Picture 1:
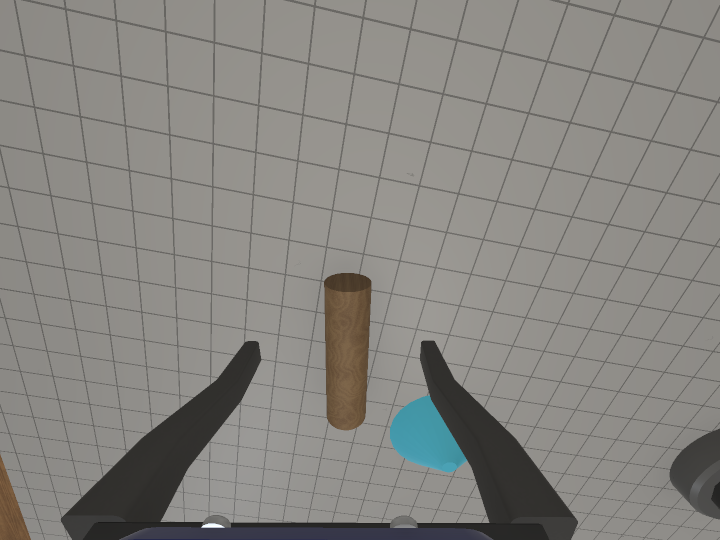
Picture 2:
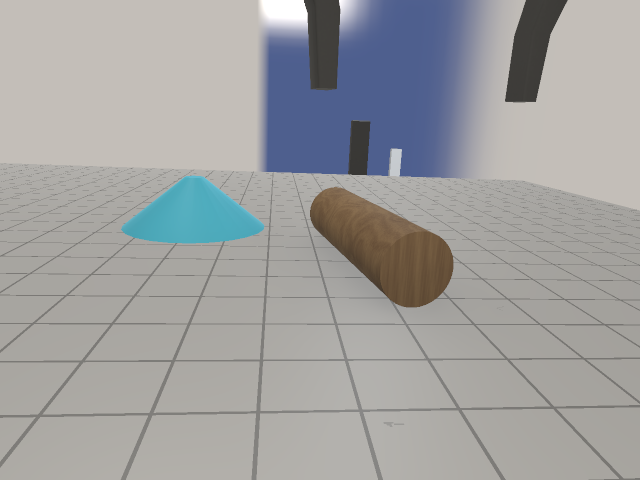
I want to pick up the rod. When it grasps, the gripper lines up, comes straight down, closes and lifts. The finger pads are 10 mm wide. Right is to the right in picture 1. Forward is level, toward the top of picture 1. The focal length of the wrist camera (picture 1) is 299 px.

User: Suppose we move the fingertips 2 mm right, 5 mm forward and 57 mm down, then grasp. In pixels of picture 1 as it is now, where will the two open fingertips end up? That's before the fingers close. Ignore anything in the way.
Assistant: (293, 283) and (407, 282)

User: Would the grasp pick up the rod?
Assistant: Yes.
